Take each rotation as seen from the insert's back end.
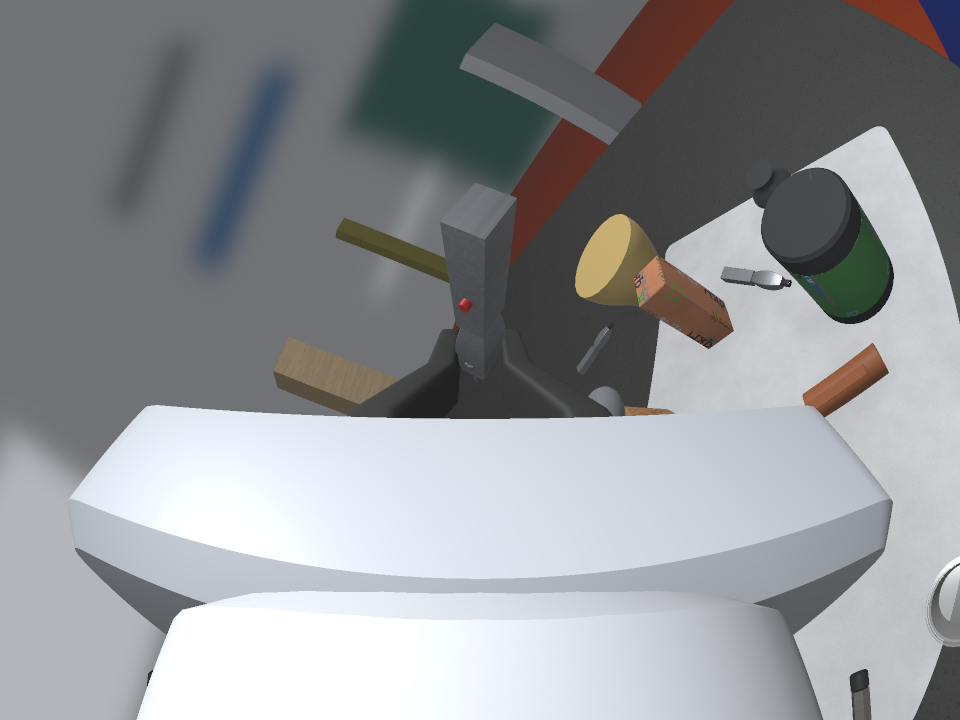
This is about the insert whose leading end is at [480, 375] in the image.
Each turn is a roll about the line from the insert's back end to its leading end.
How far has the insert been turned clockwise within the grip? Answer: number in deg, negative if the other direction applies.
30
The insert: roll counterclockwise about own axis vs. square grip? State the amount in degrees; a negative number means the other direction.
-30
